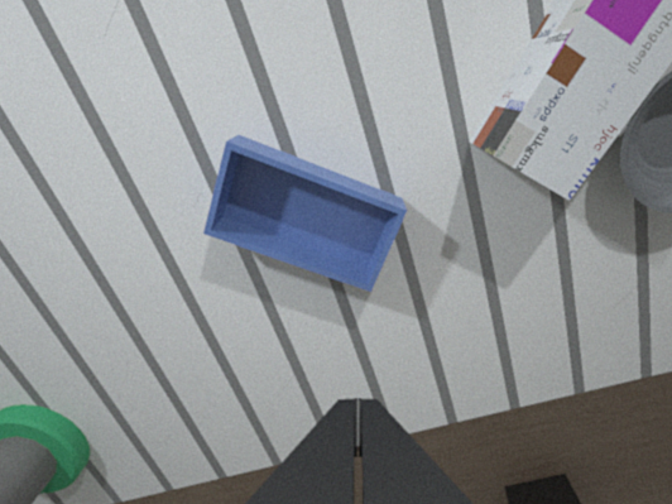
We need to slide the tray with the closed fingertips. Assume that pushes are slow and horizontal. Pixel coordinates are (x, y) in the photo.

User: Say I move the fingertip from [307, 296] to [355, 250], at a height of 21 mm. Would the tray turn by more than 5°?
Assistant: Yes.
